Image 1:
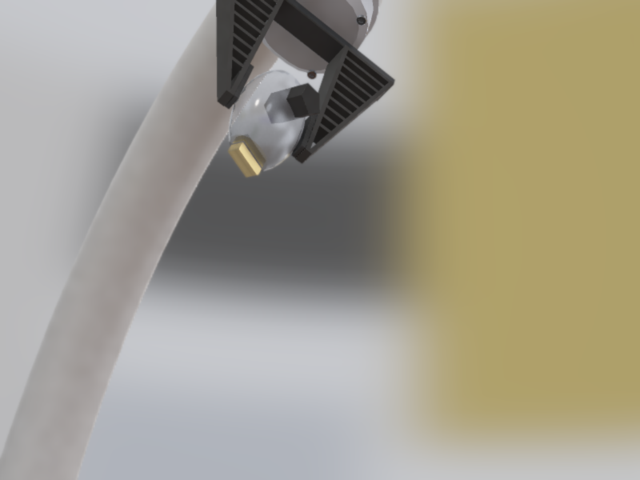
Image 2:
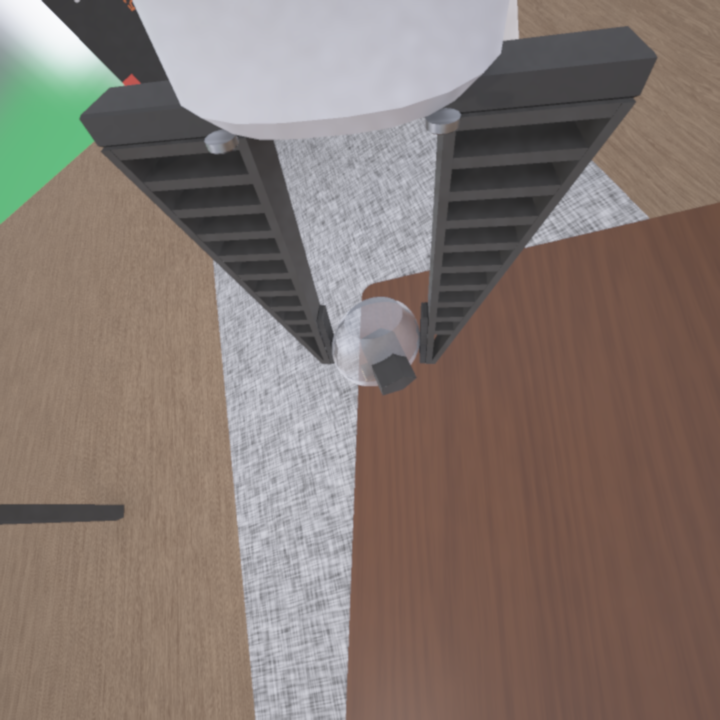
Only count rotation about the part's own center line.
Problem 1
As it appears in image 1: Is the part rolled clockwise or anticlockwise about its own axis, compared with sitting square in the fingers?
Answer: clockwise
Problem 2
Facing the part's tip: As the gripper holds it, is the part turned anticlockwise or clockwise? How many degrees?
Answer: clockwise, 24.4 deg
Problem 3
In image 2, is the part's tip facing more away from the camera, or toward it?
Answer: away
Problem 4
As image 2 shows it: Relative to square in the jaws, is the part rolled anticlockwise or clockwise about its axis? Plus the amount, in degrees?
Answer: anticlockwise, 24.4 deg
